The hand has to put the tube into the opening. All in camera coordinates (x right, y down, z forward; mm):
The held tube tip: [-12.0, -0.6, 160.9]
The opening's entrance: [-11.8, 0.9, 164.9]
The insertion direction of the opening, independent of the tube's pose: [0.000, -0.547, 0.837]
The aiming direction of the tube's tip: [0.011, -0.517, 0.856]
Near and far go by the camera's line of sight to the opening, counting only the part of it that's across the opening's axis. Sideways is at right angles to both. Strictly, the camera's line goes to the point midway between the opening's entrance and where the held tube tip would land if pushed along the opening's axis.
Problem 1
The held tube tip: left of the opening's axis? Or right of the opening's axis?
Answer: Left
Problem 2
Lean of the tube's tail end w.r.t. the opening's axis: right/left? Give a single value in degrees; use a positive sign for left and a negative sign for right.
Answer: 1
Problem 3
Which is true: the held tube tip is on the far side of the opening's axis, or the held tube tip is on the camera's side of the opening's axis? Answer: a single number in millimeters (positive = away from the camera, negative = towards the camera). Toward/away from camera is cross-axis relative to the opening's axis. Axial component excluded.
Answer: -3
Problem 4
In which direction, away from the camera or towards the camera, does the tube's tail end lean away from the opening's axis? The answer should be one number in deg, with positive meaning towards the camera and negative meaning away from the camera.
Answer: 2
